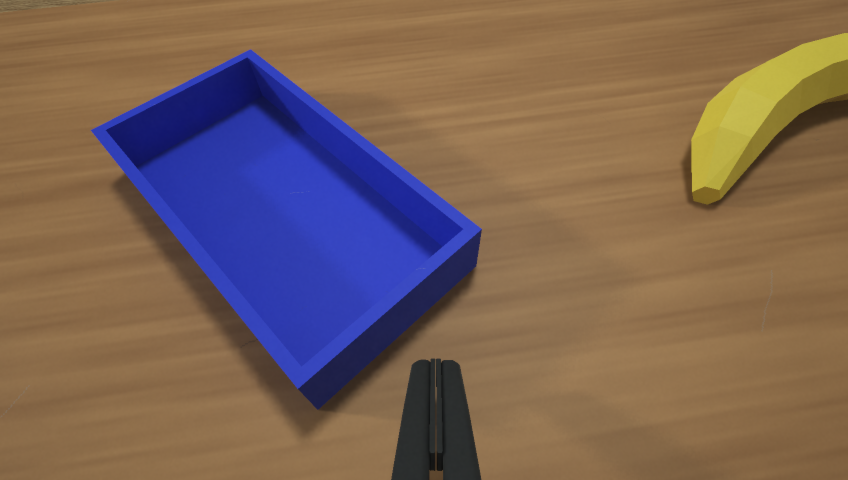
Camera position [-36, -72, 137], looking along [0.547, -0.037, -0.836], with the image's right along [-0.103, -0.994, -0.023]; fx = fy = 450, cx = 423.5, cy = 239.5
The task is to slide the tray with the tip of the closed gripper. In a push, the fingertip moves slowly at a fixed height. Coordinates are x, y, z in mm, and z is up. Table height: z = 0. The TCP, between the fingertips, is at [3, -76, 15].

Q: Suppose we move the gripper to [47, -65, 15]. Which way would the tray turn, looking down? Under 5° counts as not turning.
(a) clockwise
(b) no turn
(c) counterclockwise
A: c
